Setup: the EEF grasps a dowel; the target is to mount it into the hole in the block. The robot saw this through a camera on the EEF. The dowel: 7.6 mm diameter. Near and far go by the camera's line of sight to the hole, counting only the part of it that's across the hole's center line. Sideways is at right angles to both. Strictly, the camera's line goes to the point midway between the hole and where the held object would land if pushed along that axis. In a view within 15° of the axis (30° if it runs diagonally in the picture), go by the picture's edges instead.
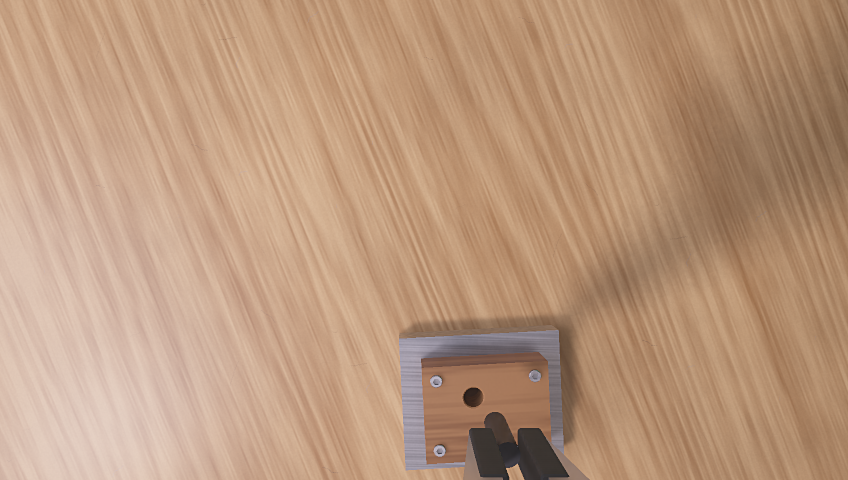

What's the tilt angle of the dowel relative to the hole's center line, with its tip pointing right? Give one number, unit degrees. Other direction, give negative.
1
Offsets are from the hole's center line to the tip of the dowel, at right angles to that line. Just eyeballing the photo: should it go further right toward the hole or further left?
It should go further left.
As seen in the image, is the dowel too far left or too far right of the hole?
Too far right
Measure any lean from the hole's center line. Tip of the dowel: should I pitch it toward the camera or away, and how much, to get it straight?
Toward, 2°
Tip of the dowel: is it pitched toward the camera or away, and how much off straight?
Away, 2°
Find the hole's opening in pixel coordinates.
(473, 397)
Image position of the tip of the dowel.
(495, 422)
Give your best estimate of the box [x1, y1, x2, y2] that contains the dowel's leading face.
[484, 411, 506, 433]
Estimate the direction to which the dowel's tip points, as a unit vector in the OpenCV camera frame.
[0.00, 0.00, 1.00]
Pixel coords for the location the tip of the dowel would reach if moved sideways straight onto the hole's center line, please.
(483, 423)
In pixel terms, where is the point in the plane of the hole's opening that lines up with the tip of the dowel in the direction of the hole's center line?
(483, 396)
